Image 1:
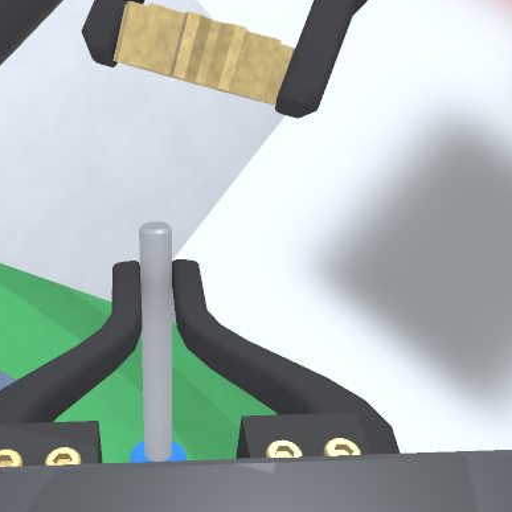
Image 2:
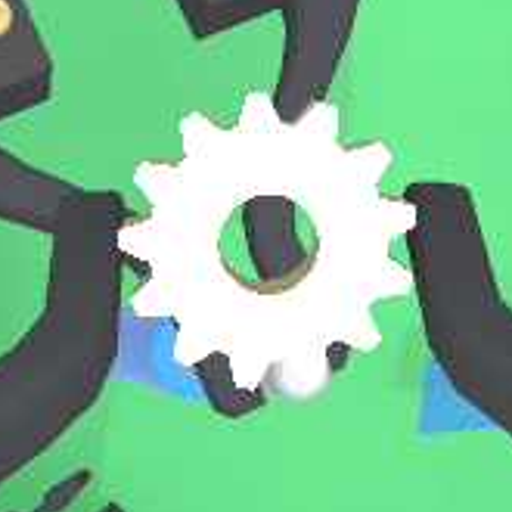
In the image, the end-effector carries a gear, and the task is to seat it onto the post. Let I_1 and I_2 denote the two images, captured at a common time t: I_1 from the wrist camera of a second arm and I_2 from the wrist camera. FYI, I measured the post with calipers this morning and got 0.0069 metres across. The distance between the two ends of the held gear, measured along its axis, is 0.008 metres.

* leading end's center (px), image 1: [195, 83]
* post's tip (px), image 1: [155, 225]
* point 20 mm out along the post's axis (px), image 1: [154, 124]
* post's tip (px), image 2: [304, 372]
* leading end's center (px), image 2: [265, 233]
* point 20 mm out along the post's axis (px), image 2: [359, 381]
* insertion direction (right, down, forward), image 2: [-0.24, -0.01, 0.97]
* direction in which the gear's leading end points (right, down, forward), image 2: [-0.02, -0.20, 0.98]
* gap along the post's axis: 29.0 mm
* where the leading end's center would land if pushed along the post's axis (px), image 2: [199, 246]
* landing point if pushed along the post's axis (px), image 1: [192, 257]
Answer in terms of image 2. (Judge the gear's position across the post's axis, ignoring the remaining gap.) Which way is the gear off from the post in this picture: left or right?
left
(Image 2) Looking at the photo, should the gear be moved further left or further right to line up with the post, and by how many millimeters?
Further right, 12.5 mm
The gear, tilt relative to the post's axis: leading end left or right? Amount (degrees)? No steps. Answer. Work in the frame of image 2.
12 degrees right
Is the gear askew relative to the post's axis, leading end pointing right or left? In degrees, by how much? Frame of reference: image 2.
12 degrees right
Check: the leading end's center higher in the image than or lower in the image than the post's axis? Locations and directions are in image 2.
higher
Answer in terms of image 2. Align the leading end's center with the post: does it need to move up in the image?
no
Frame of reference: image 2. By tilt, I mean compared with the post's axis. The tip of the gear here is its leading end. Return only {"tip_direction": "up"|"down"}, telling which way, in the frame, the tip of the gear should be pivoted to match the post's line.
{"tip_direction": "down"}
